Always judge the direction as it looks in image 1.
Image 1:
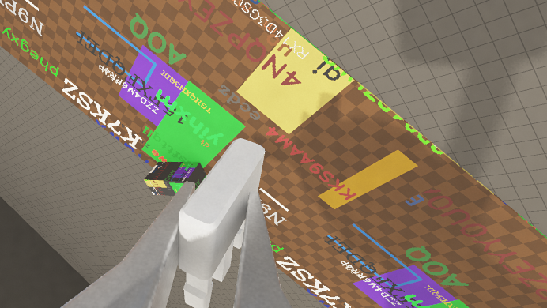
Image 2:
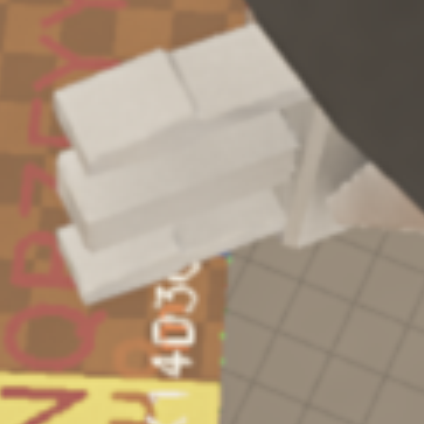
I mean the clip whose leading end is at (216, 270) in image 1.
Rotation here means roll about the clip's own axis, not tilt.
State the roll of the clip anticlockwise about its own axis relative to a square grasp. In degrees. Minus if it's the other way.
-17
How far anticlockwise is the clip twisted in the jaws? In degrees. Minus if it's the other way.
-17
